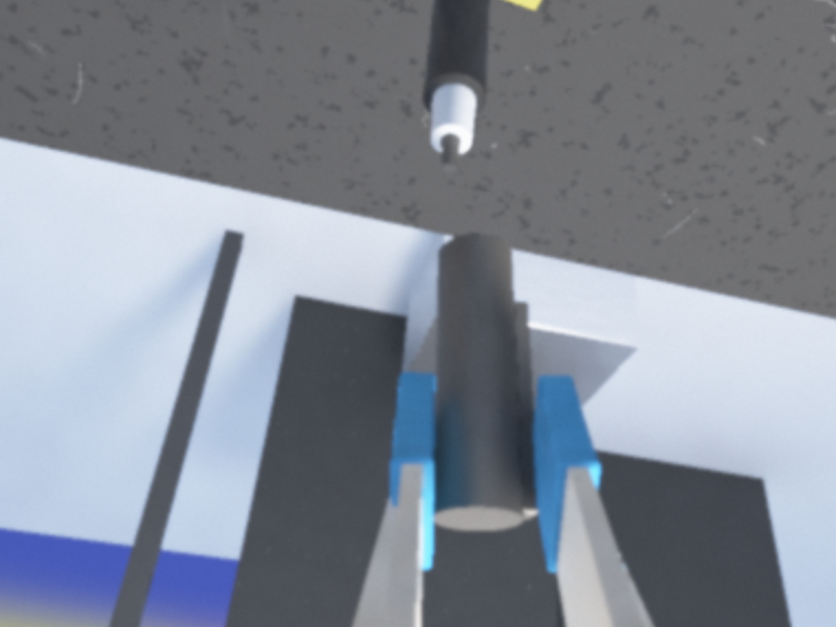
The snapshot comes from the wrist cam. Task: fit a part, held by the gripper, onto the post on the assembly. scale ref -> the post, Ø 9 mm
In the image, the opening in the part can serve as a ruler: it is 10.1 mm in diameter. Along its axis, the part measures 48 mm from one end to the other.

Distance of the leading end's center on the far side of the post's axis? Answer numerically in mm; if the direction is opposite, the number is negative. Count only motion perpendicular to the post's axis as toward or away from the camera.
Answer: 1.7
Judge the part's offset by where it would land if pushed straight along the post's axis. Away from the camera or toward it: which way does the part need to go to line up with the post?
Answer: toward
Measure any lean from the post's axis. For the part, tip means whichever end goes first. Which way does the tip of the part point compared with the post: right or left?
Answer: Left
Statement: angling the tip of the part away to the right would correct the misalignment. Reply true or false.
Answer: true
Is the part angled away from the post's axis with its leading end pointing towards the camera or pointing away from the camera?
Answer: towards
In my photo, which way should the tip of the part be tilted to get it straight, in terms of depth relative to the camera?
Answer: Away from the camera
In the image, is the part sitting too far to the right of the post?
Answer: Yes
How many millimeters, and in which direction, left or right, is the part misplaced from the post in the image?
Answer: 6.0 mm, right
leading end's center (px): (475, 254)
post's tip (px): (448, 168)
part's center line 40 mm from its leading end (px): (477, 467)
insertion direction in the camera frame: [0.06, -0.81, 0.58]
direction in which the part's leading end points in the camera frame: [0.02, -0.86, 0.51]
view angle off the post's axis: 45.7 degrees
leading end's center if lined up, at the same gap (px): (442, 246)
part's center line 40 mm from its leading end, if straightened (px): (465, 459)
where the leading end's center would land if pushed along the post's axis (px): (478, 176)
